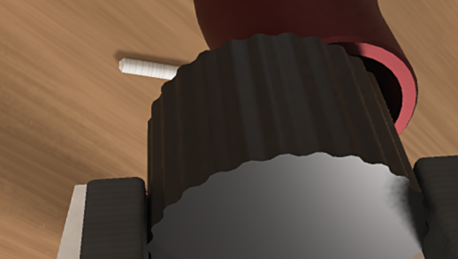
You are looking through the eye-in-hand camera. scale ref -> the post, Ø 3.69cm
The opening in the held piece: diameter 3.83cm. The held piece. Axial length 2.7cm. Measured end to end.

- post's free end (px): (326, 115)
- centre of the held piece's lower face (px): (265, 127)
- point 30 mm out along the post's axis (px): (373, 240)
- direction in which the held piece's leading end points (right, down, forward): [-0.07, -0.67, 0.74]
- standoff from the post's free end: 4.5 mm
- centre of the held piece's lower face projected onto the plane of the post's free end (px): (260, 111)
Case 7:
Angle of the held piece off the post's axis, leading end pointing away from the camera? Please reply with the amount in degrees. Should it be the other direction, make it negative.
-1
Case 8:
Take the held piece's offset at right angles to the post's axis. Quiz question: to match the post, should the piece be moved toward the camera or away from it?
Away from it
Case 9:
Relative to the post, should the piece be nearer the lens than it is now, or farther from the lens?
Farther
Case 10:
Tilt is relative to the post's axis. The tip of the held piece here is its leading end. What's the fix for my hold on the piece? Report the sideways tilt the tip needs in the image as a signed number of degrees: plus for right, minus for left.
-3°
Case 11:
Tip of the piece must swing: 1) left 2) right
1
